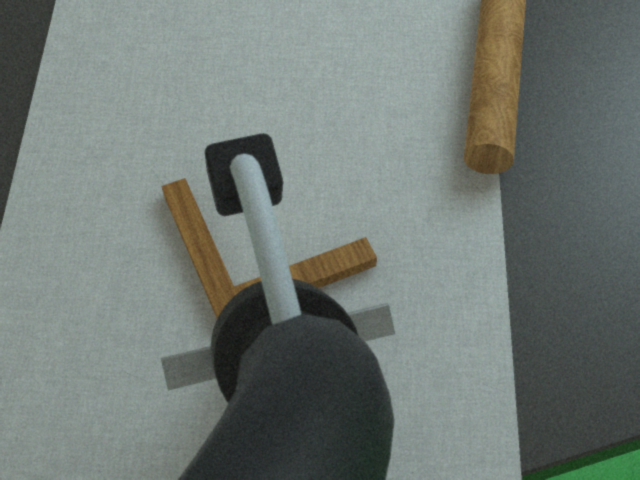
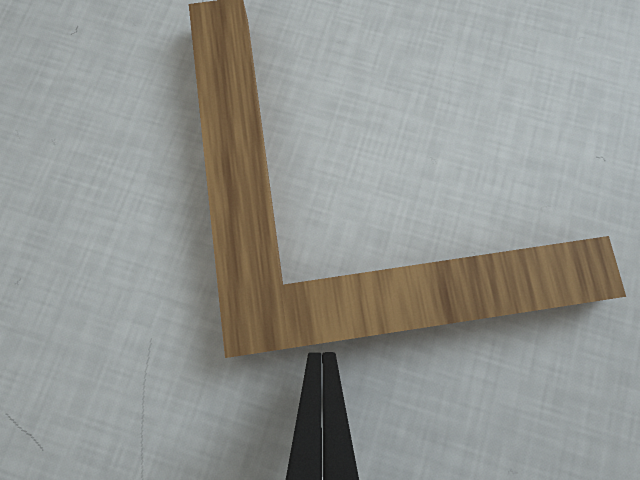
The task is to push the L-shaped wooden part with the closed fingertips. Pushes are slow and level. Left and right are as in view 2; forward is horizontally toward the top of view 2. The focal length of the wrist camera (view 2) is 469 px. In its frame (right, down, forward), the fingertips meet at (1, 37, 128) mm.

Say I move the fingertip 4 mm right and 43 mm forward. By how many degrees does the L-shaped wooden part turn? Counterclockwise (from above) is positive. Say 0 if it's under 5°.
0
